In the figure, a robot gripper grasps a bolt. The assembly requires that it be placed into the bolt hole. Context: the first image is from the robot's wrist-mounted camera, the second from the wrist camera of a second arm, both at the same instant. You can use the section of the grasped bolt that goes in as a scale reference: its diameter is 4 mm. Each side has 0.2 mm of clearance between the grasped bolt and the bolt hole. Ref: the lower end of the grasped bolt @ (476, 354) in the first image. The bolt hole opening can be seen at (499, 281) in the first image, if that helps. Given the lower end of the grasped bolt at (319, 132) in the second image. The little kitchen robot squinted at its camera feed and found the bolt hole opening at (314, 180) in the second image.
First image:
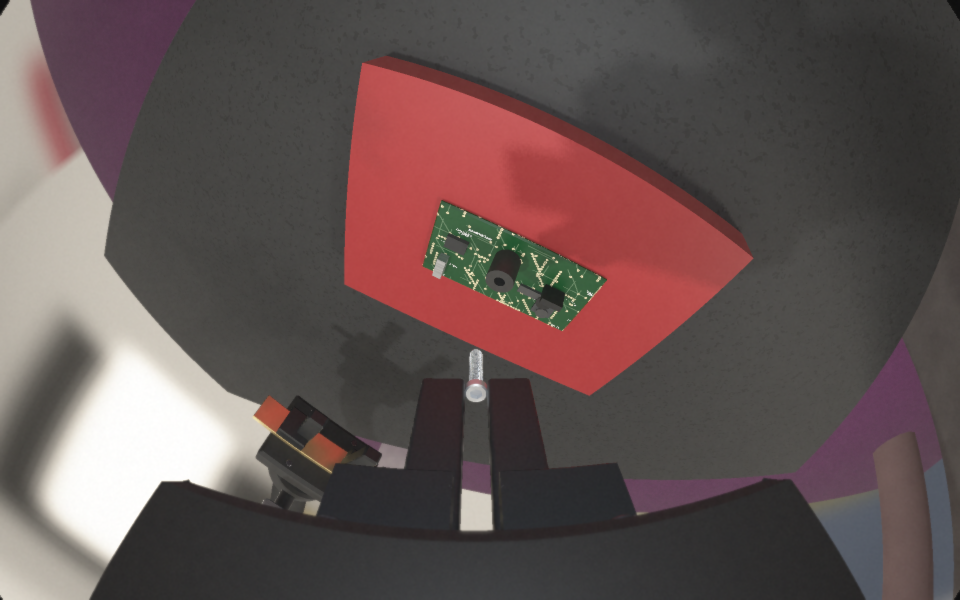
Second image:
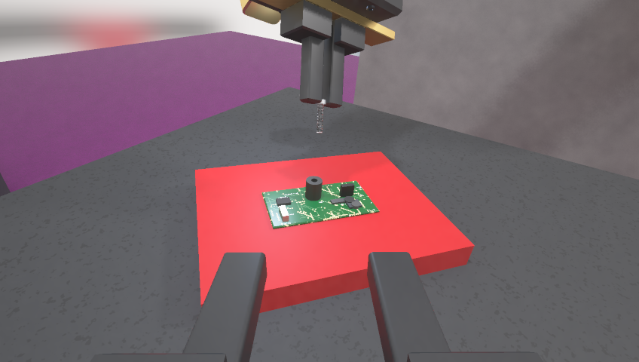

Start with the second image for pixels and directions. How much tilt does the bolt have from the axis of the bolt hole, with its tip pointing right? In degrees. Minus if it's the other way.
2

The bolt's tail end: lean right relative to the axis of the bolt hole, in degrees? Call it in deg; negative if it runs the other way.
-2

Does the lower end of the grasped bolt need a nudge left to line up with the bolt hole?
yes

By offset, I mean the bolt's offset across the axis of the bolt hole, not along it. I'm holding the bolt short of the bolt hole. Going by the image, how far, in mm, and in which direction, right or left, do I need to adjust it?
1.1 mm, left

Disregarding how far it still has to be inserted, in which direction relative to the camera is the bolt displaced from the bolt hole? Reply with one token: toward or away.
away

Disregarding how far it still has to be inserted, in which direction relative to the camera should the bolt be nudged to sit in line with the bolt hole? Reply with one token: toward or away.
toward

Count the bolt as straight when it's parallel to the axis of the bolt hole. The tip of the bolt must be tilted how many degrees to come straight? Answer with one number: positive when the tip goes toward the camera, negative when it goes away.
-29°

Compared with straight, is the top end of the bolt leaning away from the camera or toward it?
Away
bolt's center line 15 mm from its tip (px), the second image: (320, 108)
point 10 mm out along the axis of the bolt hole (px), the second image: (315, 167)
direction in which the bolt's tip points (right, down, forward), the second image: [-0.04, 1.00, 0.06]
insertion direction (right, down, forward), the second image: [-0.07, 0.84, 0.54]
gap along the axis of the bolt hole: 34.6 mm
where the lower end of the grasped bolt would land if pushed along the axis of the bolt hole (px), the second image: (315, 179)
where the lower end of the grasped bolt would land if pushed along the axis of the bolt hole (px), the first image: (503, 282)

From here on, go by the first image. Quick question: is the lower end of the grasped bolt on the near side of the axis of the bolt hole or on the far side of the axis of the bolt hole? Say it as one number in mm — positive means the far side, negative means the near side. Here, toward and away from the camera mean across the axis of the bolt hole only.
-0.6

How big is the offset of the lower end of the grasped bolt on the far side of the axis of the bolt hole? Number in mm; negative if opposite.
-0.6

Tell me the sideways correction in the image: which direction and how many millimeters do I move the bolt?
Left, 1.5 mm

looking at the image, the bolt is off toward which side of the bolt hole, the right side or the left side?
the right side
